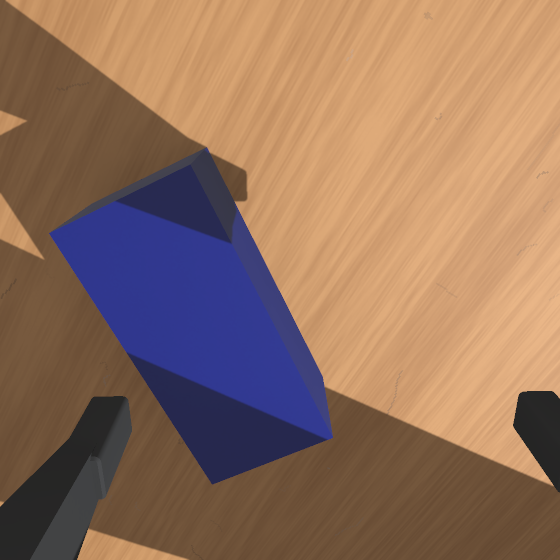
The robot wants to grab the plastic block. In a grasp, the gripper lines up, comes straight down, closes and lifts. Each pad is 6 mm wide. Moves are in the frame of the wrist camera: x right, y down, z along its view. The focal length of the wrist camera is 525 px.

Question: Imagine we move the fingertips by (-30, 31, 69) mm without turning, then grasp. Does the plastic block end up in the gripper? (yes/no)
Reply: no
